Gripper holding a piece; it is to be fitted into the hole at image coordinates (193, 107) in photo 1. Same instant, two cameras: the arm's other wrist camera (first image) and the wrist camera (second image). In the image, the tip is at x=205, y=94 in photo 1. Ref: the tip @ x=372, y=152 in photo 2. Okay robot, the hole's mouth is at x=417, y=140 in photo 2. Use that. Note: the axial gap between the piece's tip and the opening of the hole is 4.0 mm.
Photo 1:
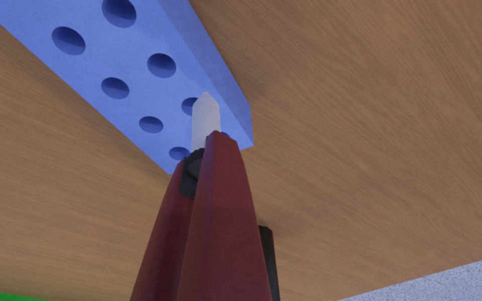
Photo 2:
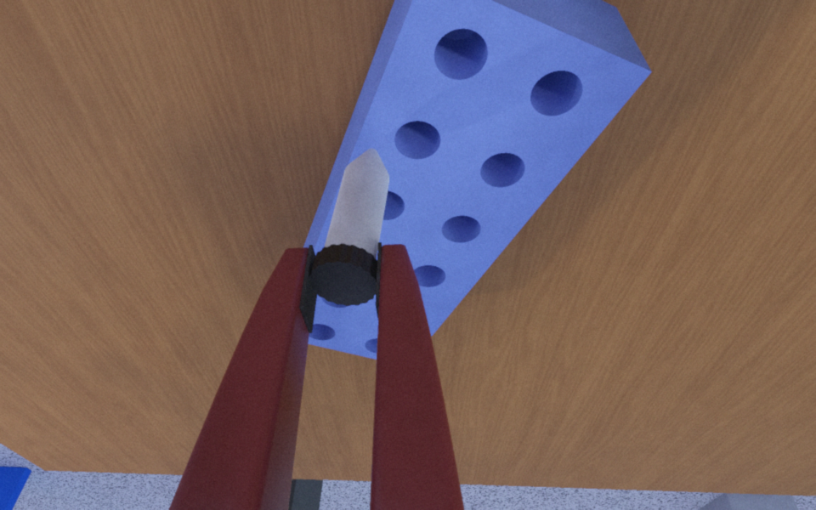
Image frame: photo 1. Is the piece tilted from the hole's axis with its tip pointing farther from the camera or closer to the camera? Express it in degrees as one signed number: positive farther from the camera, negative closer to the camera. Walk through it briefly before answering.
If it were straight, the piece would be seen about 38° from end-on
It's seen about 36° from end-on
Its back end leans 38 - 36 = 2° closer to the camera, so its tip points farther from the camera
=> 2
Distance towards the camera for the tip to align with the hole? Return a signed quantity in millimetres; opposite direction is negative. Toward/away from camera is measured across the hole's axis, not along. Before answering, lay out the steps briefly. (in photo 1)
Photo 1: tip at x=205, y=94, hole at x=193, y=107
Photo 2: tip at x=372, y=152, hole at x=417, y=140
Let g be the gap along the axis, d the offset away from photo 1's camera, and s the offset to the right in photo 1
s ≈ 6.6 mm
In photo 1 it looks -8.5 mm out along the axis: 0.65 g + 0.76 d - 0.02 s = -8.5
In photo 2 it looks 4.5 mm out along the axis: 0.59 g - 0.45 d - 0.67 s = 4.5
Solving: g = 4.1 mm, d = -14.5 mm
=> -14.5
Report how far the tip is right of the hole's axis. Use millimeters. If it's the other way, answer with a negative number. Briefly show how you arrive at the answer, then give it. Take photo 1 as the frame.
Tip at x=205, y=94, hole at x=193, y=107
Gap along the axis ≈ 4.0 mm
Pushed straight in, it lands at x=205, y=90
Its miss has a component of 10.6 px right
Scale that way ≈ 1.61 px/mm
Offset = 10.6 / 1.61 = 6.6 mm
=> 6.6
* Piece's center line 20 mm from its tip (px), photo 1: x=206, y=115
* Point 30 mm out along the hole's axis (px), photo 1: x=190, y=141
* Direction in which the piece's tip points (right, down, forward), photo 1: [-0.08, -0.73, 0.67]
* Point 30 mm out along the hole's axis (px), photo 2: x=415, y=198
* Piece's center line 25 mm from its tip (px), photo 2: x=361, y=200
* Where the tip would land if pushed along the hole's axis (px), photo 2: x=372, y=145
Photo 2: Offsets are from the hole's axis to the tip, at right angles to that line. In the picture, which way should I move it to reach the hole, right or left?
right
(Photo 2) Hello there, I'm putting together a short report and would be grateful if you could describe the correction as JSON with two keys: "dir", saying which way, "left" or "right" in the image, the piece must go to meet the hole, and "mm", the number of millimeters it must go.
{"dir": "right", "mm": 15.5}
